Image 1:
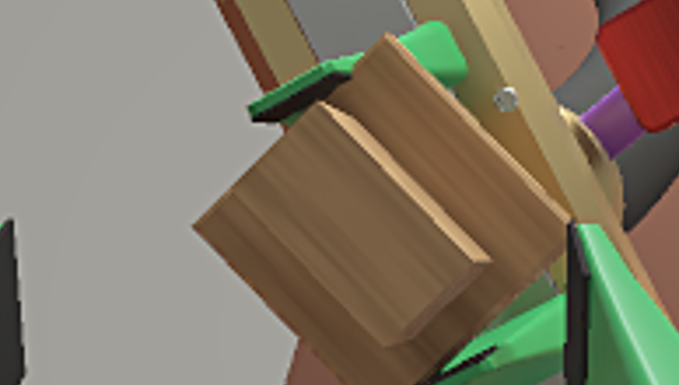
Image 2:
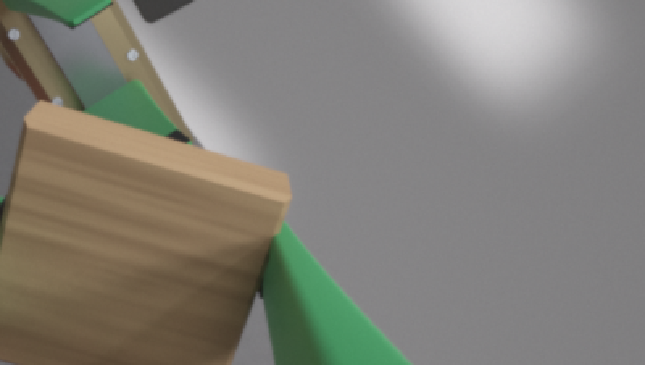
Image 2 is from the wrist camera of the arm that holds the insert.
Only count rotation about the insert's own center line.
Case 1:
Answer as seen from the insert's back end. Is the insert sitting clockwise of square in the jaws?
yes
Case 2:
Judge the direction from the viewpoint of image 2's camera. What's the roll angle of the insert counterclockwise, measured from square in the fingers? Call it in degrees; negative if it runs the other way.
-16
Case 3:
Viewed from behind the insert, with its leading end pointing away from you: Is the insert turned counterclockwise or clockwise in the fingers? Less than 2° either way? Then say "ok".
clockwise
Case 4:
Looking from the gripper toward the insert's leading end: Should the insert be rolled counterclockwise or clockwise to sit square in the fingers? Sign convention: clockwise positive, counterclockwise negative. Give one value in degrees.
-16
